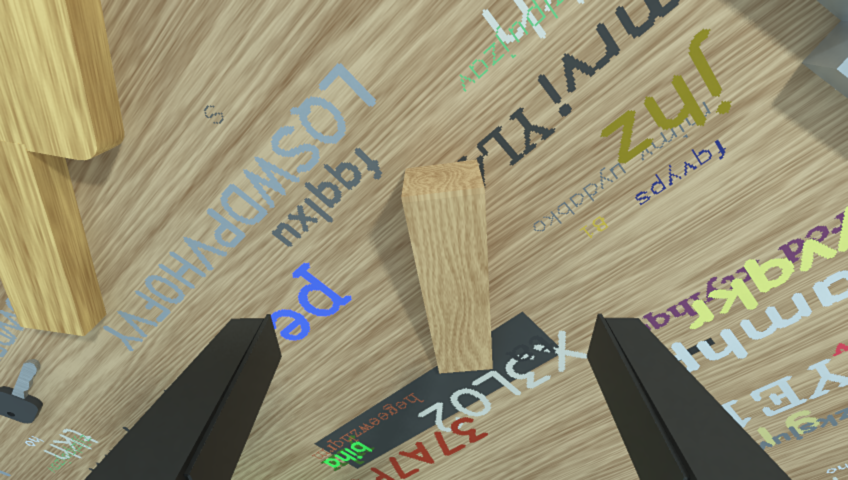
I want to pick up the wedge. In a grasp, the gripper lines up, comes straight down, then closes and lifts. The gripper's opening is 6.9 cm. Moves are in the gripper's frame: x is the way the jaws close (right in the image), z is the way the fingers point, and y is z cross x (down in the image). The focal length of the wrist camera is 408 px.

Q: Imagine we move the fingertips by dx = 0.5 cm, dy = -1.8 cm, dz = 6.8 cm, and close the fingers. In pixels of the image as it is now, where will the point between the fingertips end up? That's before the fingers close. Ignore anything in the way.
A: (447, 154)

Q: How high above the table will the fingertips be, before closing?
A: 0.8 cm

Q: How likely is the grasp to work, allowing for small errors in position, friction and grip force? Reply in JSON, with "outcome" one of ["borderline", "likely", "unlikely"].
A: {"outcome": "unlikely"}

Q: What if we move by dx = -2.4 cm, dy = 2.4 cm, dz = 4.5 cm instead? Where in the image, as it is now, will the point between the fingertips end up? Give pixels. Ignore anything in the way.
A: (362, 295)

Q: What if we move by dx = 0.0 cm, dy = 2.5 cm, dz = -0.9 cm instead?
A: (433, 442)

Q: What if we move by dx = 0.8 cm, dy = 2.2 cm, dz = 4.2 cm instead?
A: (457, 294)

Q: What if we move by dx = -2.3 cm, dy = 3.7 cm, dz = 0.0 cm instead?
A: (347, 438)
